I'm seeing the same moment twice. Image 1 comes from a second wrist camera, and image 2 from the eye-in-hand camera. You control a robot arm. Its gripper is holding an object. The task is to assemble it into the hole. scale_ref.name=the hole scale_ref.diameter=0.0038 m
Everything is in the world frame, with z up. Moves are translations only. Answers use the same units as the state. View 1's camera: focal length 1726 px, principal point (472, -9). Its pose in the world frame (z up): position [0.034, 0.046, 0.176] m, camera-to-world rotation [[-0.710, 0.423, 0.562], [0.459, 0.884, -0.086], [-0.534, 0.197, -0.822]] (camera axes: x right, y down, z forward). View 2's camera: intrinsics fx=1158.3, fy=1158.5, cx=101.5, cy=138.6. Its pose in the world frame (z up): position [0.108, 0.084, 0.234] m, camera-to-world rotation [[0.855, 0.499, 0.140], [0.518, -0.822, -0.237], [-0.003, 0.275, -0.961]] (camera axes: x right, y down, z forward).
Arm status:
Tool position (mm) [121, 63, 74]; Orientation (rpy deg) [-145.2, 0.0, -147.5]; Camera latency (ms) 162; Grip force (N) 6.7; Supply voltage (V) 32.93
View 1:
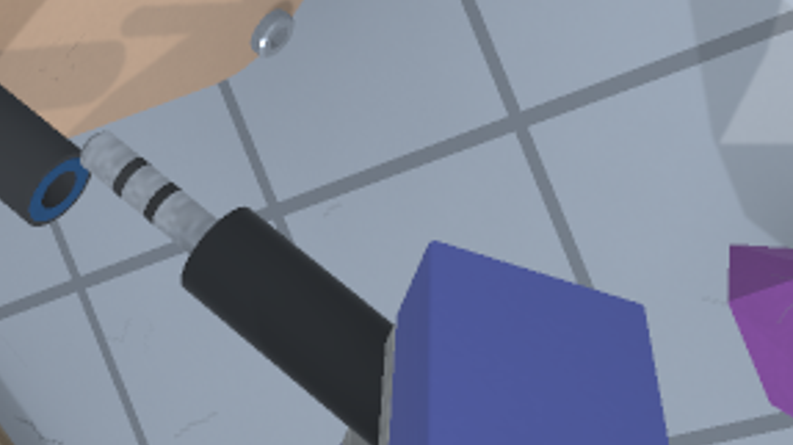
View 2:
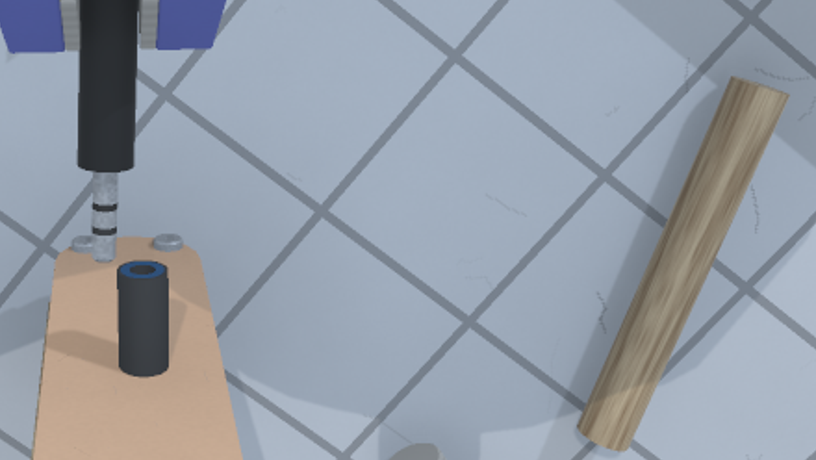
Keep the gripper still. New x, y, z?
[121, 63, 74]

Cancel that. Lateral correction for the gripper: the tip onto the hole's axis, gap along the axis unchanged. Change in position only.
[5, 3, 0]
